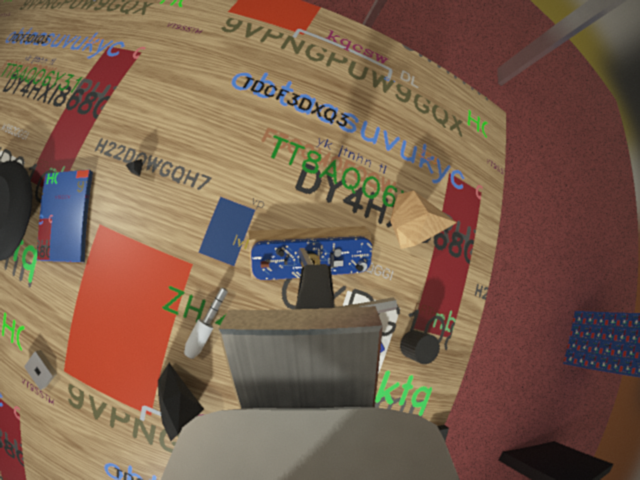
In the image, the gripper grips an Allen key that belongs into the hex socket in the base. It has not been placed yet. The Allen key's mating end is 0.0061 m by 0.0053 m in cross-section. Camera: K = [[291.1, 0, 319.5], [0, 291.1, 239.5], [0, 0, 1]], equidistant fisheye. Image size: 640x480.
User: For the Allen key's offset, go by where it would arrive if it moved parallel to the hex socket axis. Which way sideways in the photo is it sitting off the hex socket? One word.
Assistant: left
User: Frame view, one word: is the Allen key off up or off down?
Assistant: up
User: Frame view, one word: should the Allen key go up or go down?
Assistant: down
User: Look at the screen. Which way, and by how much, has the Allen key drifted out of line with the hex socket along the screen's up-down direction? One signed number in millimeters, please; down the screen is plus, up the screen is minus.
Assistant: -9.4 mm
